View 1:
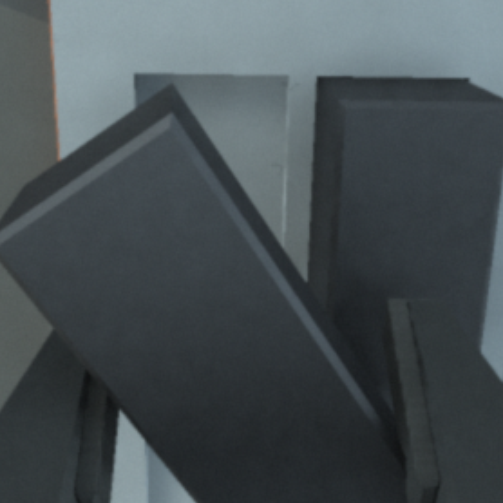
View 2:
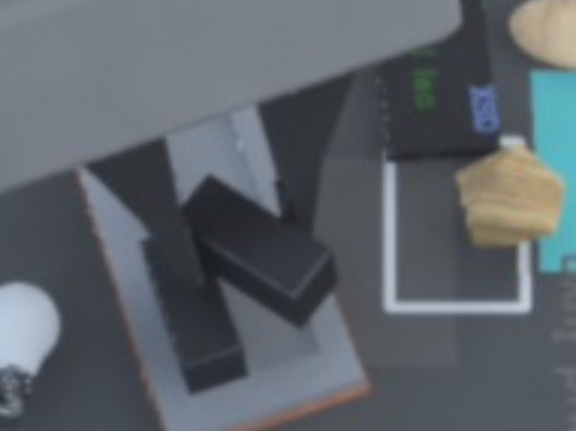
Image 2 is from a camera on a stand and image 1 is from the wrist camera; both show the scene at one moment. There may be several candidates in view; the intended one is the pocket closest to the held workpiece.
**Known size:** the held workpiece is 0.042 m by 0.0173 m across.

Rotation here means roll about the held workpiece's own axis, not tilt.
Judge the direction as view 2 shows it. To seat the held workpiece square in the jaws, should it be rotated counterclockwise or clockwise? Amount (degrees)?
clockwise, 31 degrees
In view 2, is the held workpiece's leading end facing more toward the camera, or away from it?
away
